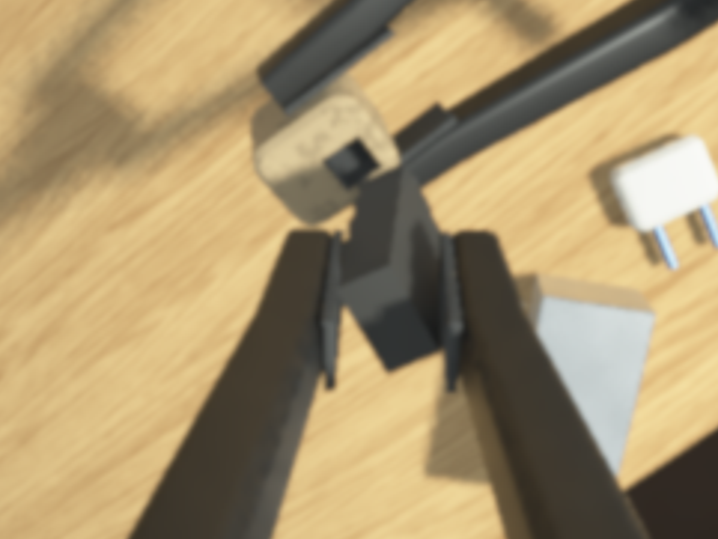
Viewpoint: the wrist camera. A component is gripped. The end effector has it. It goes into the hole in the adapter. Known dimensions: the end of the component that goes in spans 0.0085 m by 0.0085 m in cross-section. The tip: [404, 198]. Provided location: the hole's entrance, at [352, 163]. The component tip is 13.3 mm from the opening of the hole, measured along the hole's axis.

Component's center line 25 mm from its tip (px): [397, 251]
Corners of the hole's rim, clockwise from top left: [322, 160], [358, 135], [382, 166], [347, 190]
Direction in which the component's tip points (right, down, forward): [0.06, -0.41, 0.91]
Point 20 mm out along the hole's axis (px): [366, 209]
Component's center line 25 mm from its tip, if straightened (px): [429, 265]
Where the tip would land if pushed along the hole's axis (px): [392, 168]
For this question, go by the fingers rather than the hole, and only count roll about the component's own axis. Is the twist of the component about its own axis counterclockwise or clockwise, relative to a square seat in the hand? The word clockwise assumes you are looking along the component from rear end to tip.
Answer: Counterclockwise
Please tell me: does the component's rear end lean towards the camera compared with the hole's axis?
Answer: Yes
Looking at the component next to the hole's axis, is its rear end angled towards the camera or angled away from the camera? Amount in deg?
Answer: 11 deg towards
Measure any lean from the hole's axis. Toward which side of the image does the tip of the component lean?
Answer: Right
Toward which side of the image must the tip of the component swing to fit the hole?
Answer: Left
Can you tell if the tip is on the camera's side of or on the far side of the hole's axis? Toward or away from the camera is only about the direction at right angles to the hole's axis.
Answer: Far side
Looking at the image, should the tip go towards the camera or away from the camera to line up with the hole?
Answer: Towards
